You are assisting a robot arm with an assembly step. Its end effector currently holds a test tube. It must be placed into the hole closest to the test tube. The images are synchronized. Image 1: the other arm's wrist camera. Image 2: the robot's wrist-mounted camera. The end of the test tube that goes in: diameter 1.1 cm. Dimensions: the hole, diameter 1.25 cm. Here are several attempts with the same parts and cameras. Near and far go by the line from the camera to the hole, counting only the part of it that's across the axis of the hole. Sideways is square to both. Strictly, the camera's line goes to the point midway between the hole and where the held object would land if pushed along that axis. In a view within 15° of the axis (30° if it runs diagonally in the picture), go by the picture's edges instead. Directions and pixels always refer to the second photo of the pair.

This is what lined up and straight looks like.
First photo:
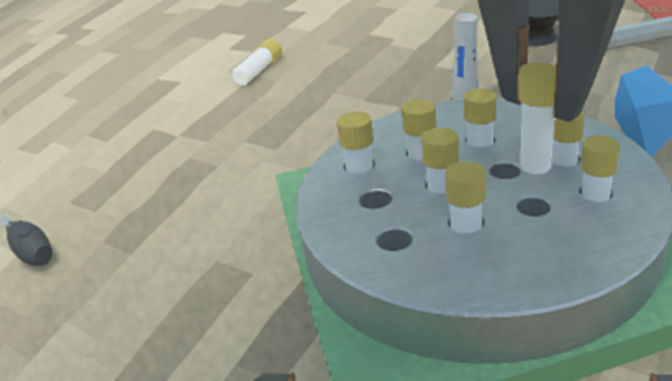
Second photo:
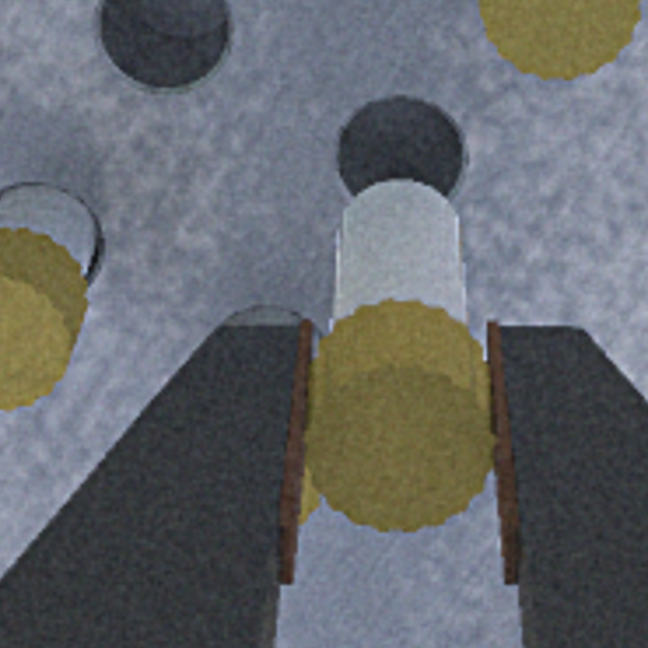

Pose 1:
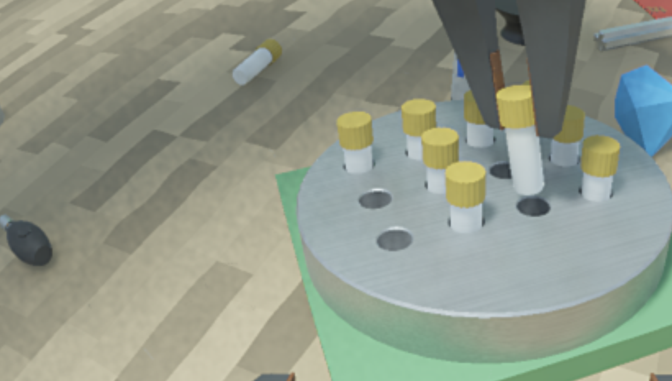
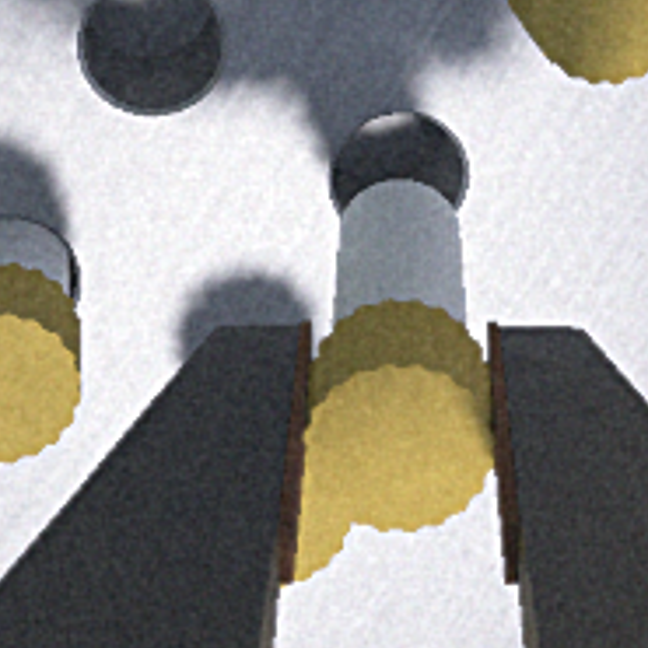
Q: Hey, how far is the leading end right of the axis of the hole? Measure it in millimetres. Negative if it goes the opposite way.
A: -1.8

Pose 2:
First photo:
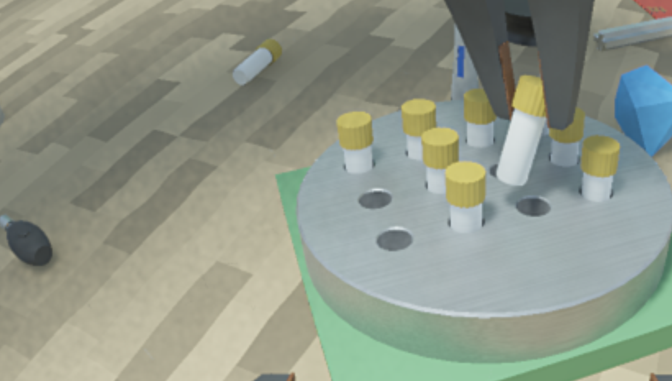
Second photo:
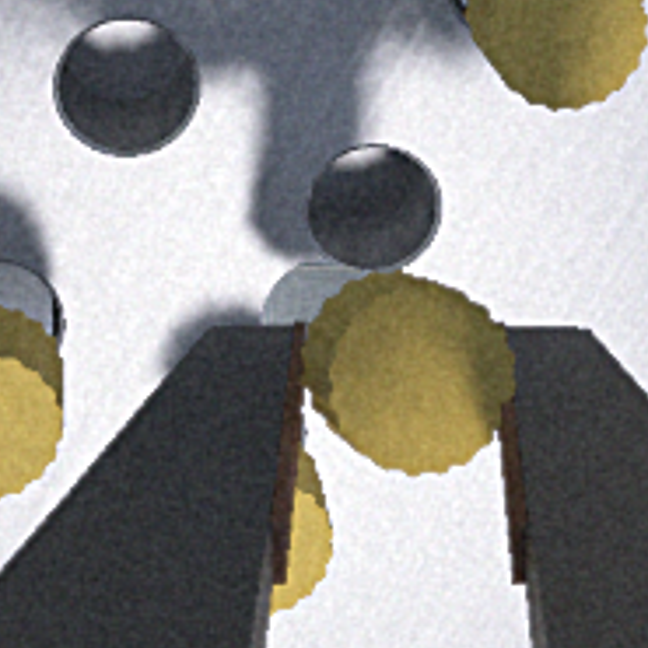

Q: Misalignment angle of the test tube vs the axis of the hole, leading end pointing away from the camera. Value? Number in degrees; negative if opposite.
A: 15

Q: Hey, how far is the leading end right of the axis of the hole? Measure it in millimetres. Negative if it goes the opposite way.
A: -8.0

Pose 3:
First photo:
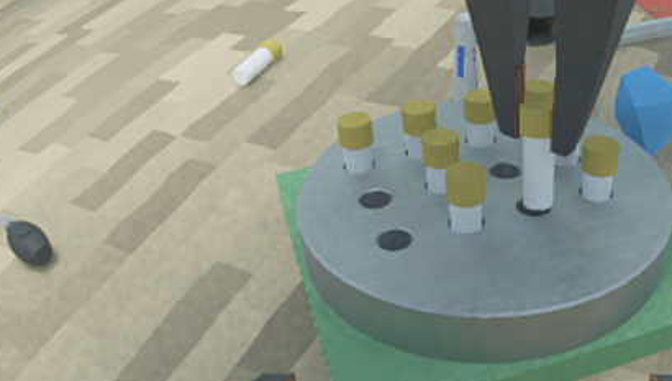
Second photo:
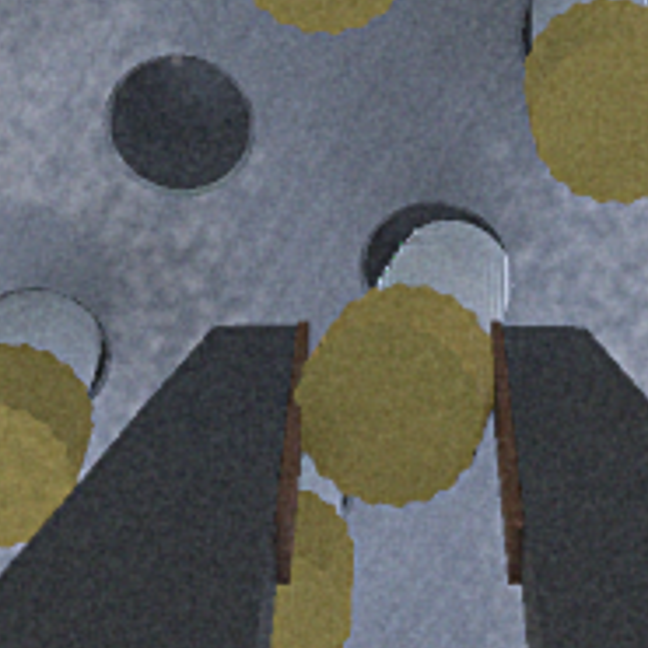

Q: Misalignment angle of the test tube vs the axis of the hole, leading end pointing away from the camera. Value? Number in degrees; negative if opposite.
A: 11

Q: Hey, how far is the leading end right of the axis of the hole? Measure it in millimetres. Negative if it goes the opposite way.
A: 1.7

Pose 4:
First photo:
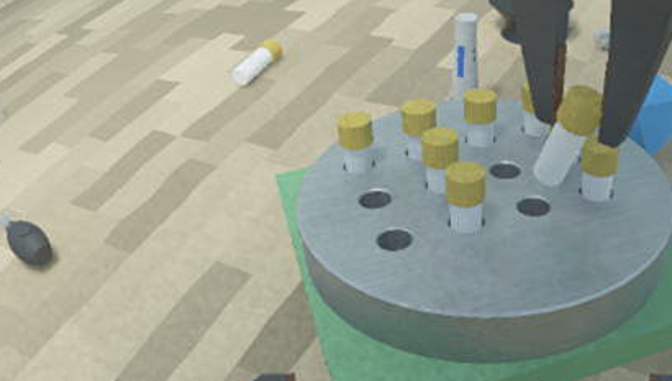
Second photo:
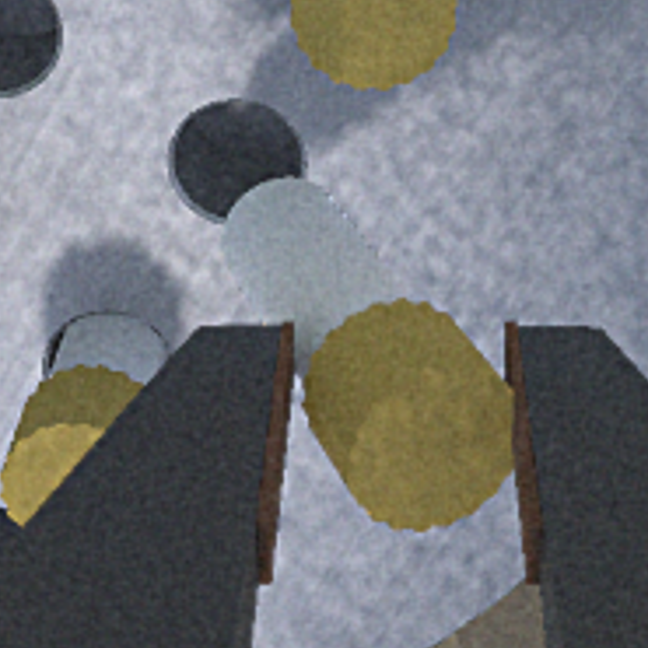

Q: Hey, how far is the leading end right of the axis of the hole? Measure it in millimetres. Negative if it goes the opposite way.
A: 4.7

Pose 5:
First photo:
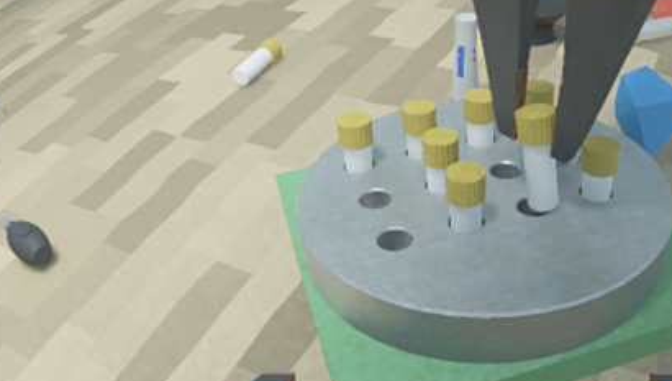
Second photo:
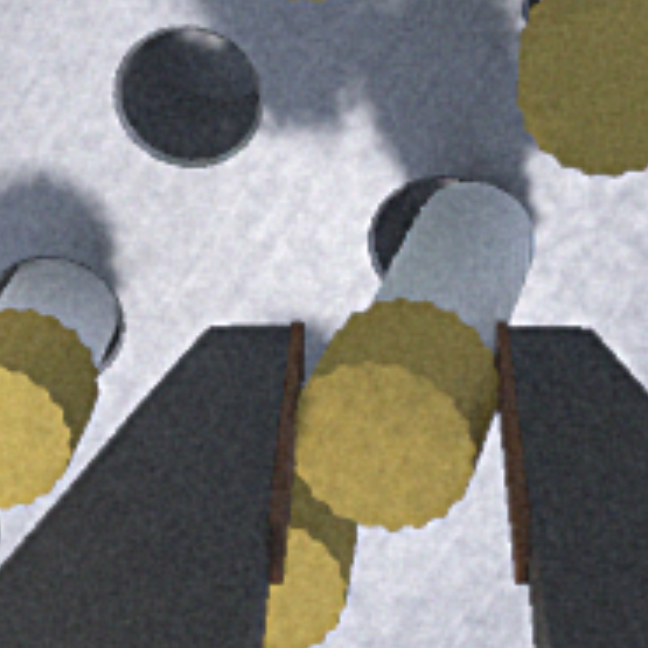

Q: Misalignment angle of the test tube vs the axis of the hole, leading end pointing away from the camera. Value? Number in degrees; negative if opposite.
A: -1

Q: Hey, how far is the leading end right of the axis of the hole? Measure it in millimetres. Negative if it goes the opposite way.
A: 3.0
